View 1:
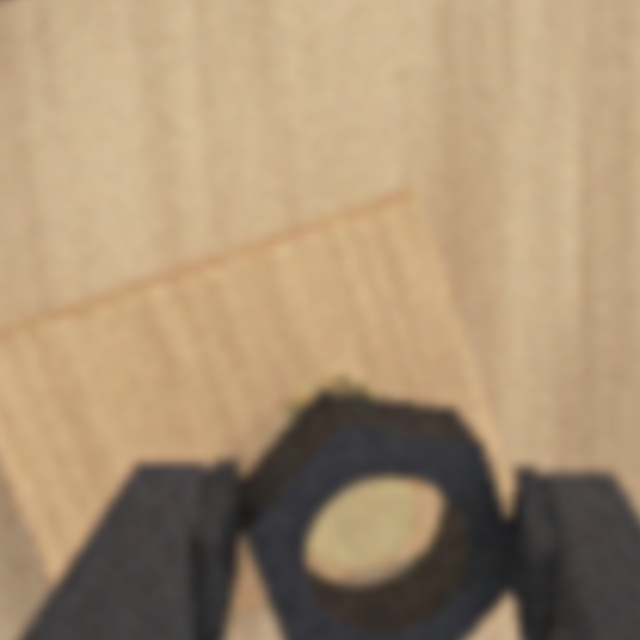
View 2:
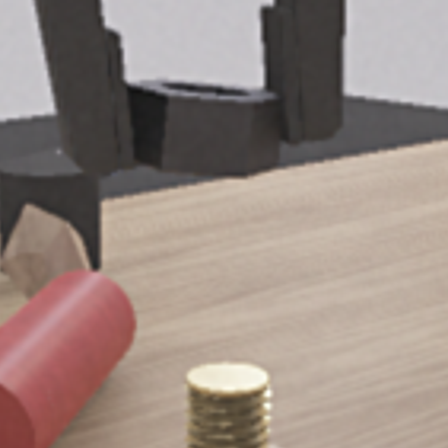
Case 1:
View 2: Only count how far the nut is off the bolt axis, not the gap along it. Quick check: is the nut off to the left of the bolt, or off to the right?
It's off to the left.

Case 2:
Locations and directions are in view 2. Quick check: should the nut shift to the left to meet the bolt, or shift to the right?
It should shift to the right.

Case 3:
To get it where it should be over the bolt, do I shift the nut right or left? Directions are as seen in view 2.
right

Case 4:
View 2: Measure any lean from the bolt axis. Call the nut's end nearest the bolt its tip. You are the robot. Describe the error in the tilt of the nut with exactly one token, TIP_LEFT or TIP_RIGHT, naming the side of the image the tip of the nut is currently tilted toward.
TIP_LEFT

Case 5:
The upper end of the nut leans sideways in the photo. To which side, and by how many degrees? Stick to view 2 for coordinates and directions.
Right, 5.6°

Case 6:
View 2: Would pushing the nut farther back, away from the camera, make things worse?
Yes

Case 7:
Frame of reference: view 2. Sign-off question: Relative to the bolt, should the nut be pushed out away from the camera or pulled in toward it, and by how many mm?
In toward the camera, 9.3 mm
